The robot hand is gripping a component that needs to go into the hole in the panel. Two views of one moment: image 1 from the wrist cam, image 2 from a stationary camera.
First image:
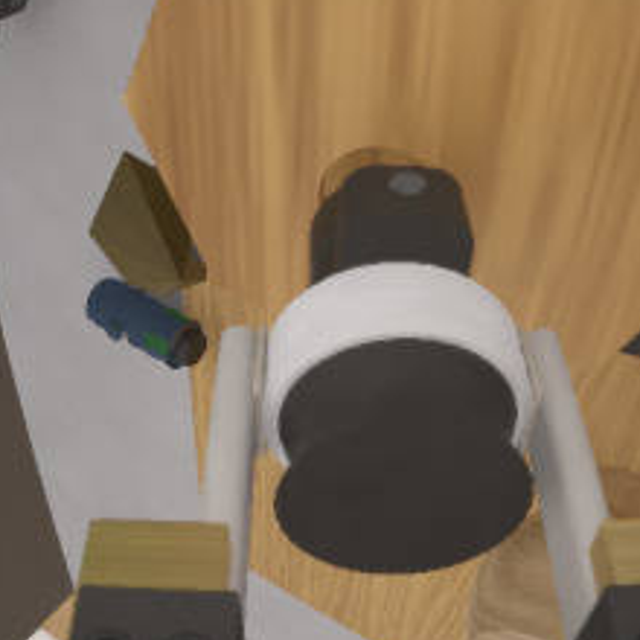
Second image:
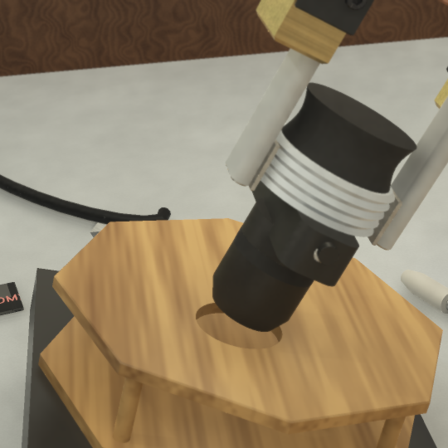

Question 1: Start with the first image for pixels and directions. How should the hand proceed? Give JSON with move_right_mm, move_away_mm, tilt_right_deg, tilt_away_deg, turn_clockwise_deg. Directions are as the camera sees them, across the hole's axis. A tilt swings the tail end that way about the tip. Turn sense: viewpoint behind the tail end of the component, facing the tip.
{"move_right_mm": 0.0, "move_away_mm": -0.1, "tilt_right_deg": -15, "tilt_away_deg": 4, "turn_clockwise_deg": 0}
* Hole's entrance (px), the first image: (383, 206)
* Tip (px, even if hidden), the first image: (377, 219)
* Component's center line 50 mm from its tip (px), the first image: (397, 416)
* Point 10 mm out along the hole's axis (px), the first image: (371, 234)
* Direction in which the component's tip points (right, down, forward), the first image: [0.02, -0.71, 0.71]
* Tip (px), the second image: (242, 310)
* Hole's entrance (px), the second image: (239, 324)
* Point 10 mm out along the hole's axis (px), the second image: (246, 295)
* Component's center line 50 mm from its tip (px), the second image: (331, 165)
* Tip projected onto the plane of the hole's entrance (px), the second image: (239, 324)
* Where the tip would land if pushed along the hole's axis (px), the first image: (383, 206)
